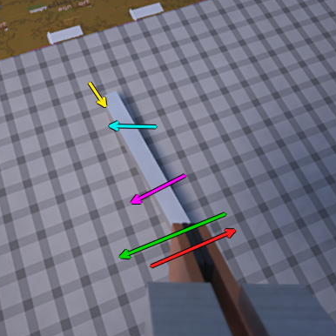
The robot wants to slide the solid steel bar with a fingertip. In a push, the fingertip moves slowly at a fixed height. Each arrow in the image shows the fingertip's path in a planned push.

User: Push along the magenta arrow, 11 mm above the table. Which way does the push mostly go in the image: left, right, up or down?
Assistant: left

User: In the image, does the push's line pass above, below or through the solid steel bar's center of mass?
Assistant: Below it

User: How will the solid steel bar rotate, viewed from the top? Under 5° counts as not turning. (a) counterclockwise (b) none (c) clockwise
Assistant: c
